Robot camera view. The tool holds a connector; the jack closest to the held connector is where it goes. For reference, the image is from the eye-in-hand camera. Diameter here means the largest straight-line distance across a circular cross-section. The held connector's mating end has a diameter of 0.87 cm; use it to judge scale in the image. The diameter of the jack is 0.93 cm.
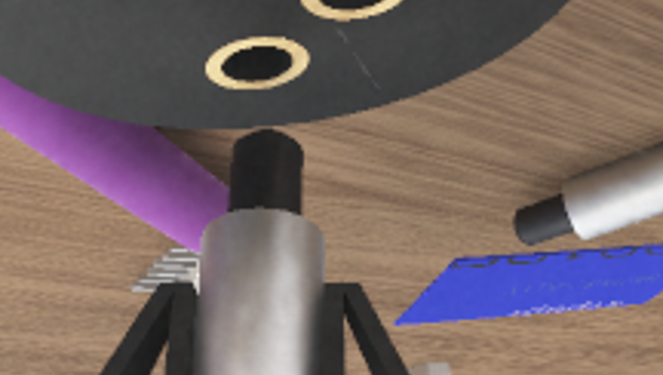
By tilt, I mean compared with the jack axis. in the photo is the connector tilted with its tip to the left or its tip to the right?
right
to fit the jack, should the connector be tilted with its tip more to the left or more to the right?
left
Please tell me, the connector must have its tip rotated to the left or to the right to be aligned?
To the left.
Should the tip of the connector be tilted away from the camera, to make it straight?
No
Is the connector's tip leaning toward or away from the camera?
It's leaning away from the camera.
